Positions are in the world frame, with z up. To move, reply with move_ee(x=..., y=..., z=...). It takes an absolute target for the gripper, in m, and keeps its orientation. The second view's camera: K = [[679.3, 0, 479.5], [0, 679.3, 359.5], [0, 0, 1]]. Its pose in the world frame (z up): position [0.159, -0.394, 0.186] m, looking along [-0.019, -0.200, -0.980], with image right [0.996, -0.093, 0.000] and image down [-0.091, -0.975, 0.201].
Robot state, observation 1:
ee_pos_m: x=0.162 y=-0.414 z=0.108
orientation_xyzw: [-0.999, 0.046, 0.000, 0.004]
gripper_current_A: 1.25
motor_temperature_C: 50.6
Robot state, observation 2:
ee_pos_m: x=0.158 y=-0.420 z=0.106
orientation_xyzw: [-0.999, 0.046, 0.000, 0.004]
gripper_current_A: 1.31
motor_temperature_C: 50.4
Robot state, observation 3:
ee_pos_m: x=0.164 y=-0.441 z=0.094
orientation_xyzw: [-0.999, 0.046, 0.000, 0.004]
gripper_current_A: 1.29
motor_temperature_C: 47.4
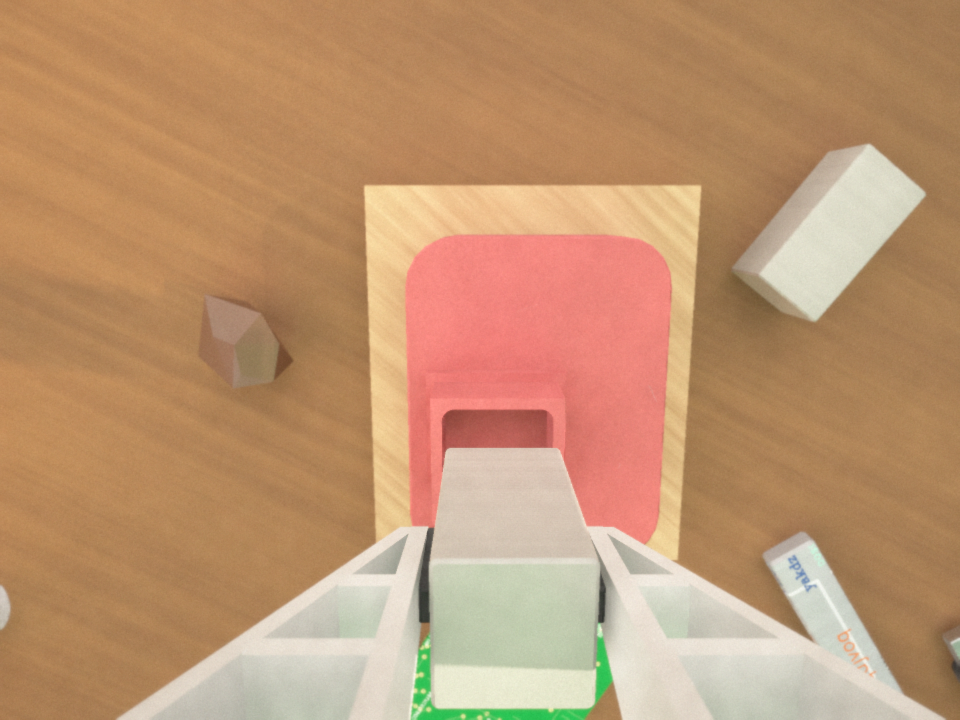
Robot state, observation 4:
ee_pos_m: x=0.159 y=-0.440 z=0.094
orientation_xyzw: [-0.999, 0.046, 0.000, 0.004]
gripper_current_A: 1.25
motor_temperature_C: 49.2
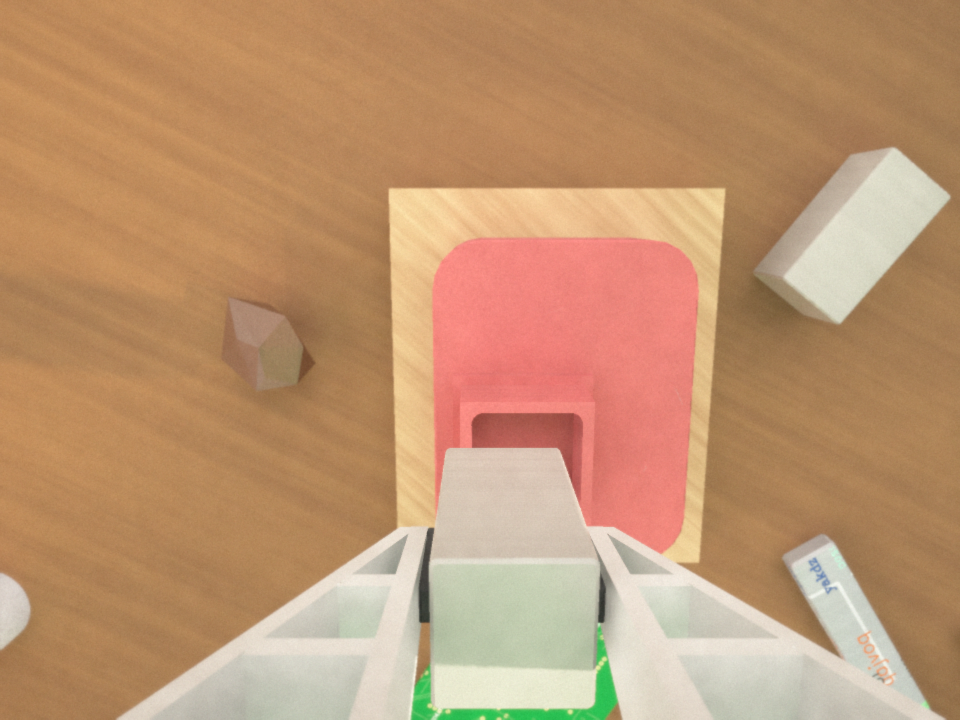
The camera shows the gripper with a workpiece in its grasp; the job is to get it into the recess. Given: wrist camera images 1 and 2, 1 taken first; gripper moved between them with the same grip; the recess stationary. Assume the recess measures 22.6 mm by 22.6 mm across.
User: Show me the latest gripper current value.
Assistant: 1.25 A
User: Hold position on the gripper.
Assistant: move_ee(x=0.159, y=-0.440, z=0.094)
